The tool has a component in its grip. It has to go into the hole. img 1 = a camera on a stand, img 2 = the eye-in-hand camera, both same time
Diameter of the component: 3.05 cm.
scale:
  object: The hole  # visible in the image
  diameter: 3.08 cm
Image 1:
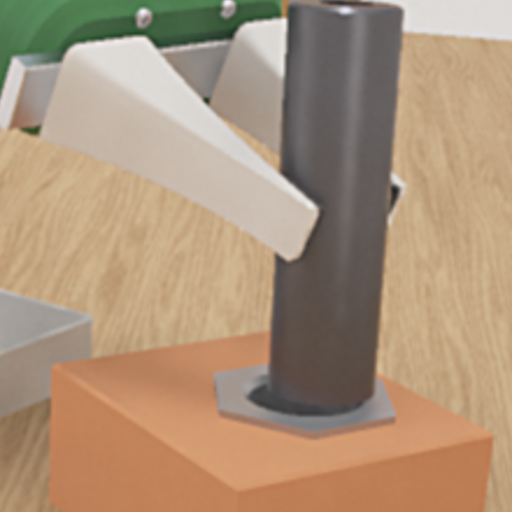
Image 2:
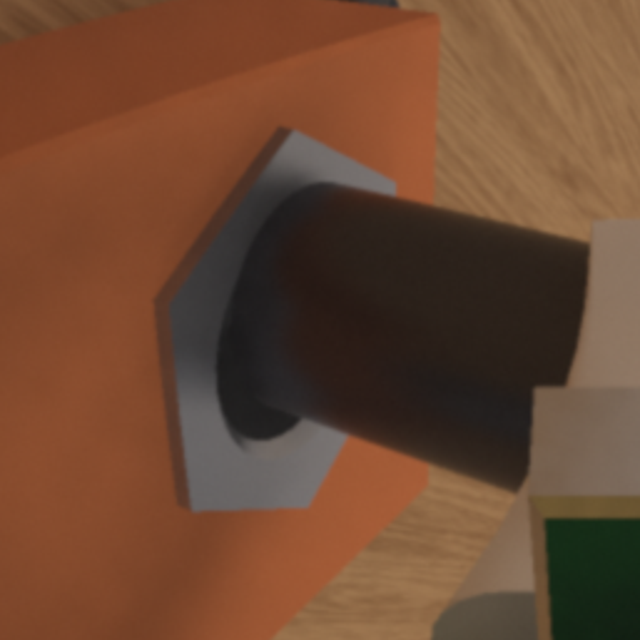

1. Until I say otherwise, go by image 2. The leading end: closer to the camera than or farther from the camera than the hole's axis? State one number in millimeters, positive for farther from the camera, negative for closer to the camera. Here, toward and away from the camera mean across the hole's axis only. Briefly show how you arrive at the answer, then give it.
Image 2: leading end at (309,296), hole at (299,333)
Image 1: leading end at (321,388), hole at (303,393)
Let g be the gap along the axis, d the offset away from image 2's camera, and s the offset downward in image 2
s ≈ -5.1 mm
In image 2 it looks -0.1 mm out along the axis: 0.84 g + 0.54 d + 0.01 s = -0.1
In image 1 it looks 1.8 mm out along the axis: 0.94 g - 0.35 d - 0.04 s = 1.8
Solving: g = 1.1 mm, d = -1.7 mm
Final answer: -1.7
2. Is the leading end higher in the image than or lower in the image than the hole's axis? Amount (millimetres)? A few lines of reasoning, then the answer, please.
Leading end at (309,296), hole at (299,333)
Gap along the axis ≈ 1.1 mm
Pushed straight in, it lands at (302,294)
Its miss has a component of 38.8 px up in the image
Scale that way ≈ 7.59 px/mm
Offset = 38.8 / 7.59 = 5.1 mm
Final answer: higher, 5.1 mm
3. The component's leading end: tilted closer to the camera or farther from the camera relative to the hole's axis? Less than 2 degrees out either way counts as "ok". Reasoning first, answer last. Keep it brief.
If it were straight, the component would be seen about 57° from end-on
It's seen about 54° from end-on
Its tail end leans 57 - 54 = 3° closer to the camera, so its leading end points farther from the camera
Final answer: farther
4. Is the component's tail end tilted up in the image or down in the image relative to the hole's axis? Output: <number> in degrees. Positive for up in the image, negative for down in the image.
-1
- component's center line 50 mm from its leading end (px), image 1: (332,211)
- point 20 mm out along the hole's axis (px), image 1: (309,325)
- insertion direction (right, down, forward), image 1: [-0.08, 0.90, 0.43]
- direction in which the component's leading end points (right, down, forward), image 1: [-0.05, 0.92, 0.38]
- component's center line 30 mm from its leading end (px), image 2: (506,354)
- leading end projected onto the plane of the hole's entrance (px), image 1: (320,392)
